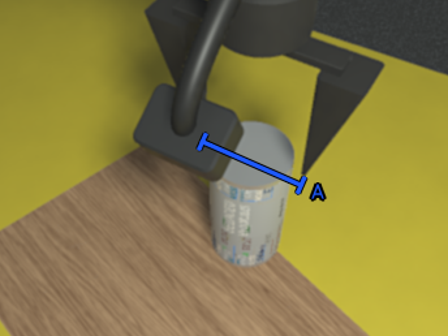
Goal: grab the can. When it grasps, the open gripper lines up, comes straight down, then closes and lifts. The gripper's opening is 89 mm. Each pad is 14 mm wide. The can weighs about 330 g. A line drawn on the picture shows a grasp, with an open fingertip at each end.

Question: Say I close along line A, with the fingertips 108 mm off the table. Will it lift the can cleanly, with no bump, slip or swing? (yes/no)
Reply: yes
